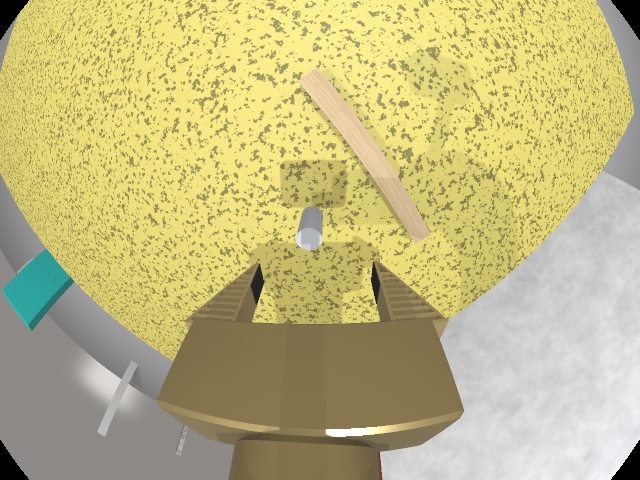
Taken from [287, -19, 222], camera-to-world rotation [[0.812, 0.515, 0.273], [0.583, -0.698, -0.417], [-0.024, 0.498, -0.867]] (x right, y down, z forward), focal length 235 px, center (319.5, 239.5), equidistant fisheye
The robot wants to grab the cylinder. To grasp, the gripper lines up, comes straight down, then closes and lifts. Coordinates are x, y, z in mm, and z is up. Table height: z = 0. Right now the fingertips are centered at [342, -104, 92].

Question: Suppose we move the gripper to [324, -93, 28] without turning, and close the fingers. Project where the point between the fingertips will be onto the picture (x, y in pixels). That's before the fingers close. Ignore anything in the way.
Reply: [309, 210]

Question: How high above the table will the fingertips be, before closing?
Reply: 28 mm

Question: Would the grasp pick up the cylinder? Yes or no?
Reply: No

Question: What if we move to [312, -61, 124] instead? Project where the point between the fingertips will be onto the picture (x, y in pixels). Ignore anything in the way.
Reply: [315, 226]

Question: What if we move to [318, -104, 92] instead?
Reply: [287, 256]

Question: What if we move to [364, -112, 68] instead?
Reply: [333, 273]

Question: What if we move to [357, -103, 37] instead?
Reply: [333, 242]
